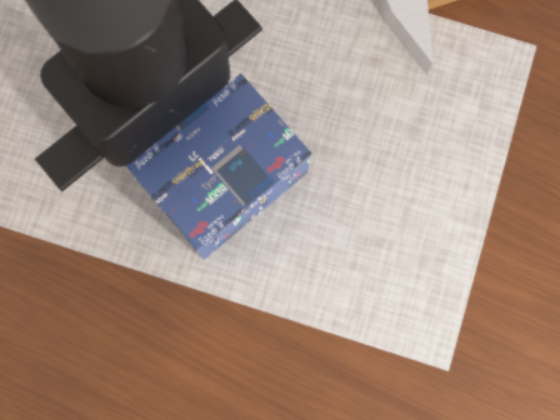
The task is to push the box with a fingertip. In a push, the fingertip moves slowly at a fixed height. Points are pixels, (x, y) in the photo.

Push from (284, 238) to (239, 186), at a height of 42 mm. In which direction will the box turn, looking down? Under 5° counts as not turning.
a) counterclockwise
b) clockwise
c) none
c
